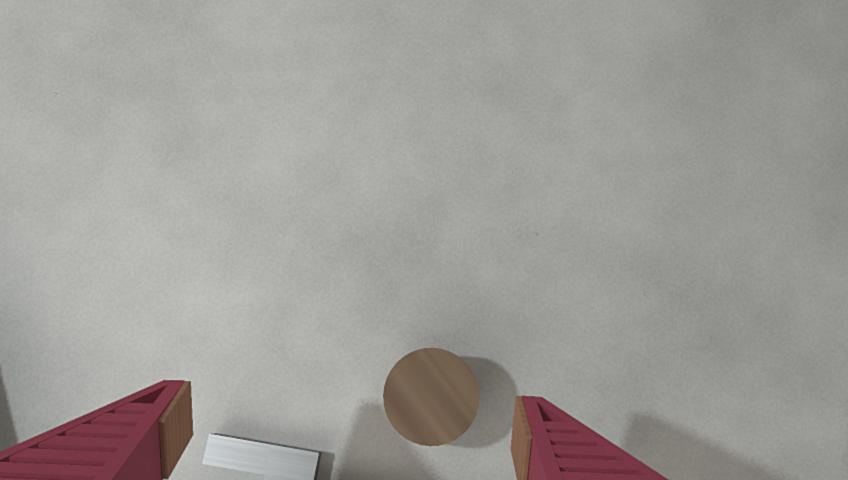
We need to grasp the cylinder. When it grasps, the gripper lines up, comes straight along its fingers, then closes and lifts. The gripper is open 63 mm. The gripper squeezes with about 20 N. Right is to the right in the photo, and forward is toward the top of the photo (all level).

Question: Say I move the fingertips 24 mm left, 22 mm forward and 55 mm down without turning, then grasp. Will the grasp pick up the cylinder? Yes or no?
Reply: No

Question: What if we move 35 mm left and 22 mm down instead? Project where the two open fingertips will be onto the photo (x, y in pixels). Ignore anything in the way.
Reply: [65, 408] and [346, 421]

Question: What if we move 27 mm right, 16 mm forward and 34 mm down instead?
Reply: [346, 341] and [598, 353]
